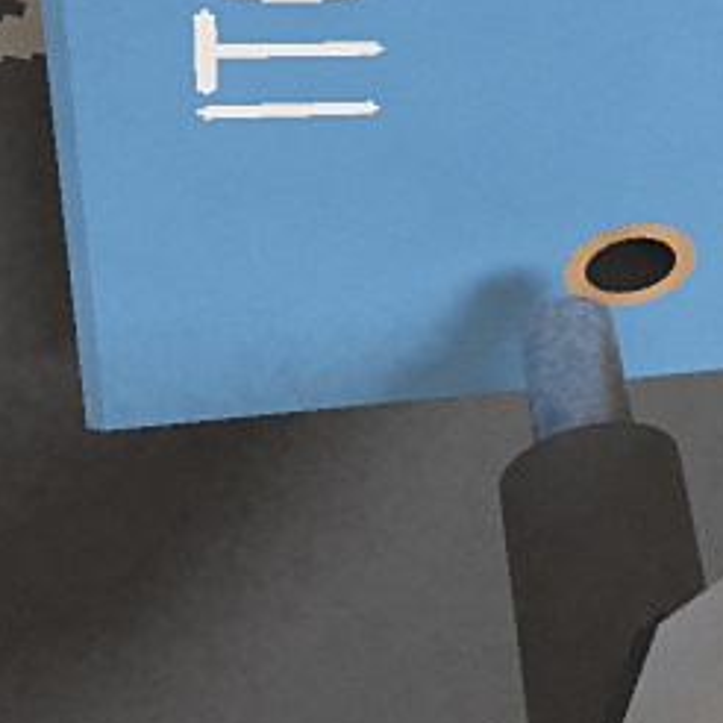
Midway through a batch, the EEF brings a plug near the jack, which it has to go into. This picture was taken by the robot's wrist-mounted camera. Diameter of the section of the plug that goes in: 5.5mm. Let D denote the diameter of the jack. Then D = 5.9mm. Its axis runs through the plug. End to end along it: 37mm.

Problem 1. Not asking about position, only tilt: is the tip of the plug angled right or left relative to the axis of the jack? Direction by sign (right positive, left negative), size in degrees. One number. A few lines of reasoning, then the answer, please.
Tip at [565, 315]
20 mm back along its center line: [614, 618]
If it were straight, that would be at [614, 618]
The difference has a component of 0.0 px left
At about 19.99 px/mm, that's 0.0 / 19.99 = 0.0 mm
Its back end leans asin(0.0 / 20) = 0° that way
Final answer: 0
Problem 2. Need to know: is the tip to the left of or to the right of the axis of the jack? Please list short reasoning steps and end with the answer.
Tip at [565, 315], jack at [630, 265]
Gap along the axis ≈ 6.5 mm
Pushed straight in, it lands at [551, 231]
Its miss has a component of 71.9 px left
Scale that way ≈ 16.39 px/mm
Offset = 71.9 / 16.39 = 4.4 mm
Final answer: left
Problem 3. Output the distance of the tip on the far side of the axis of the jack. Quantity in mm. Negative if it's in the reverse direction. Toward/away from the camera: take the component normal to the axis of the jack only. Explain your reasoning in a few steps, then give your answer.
Tip at [565, 315], jack at [630, 265]
Gap along the axis ≈ 6.5 mm
Pushed straight in, it lands at [551, 231]
Its miss has a component of 49.0 px to the near side
Scale that way ≈ 9.58 px/mm
Offset = 49.0 / 9.58 = 5.1 mm
Final answer: -5.1
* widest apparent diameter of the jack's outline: 93 px
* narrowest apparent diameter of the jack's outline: 54 px
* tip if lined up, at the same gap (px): [646, 346]
